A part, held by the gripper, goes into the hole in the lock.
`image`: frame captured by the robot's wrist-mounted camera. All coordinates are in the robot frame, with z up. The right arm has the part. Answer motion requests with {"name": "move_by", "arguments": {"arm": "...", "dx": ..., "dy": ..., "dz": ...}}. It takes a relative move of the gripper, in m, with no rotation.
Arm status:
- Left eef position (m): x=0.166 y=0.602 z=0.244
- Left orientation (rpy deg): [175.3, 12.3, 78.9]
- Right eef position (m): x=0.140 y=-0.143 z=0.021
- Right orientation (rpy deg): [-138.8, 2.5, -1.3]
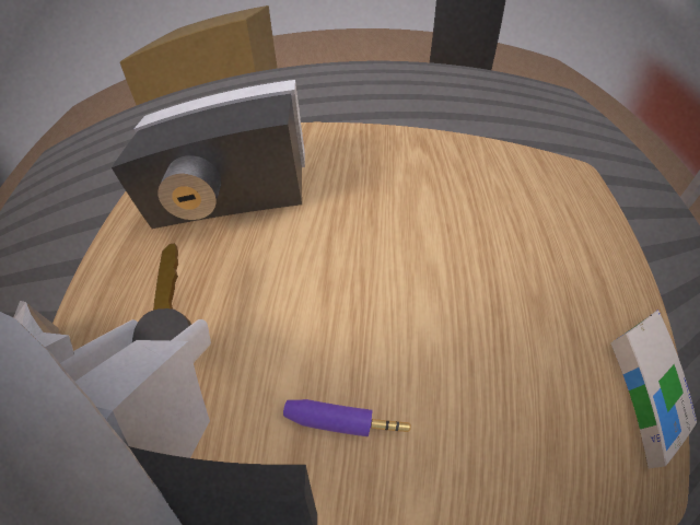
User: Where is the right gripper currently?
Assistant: x=0.140 y=-0.143 z=0.021
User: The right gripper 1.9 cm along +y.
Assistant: {"name": "move_by", "arguments": {"arm": "right", "dx": 0.000, "dy": 0.019, "dz": 0.000}}
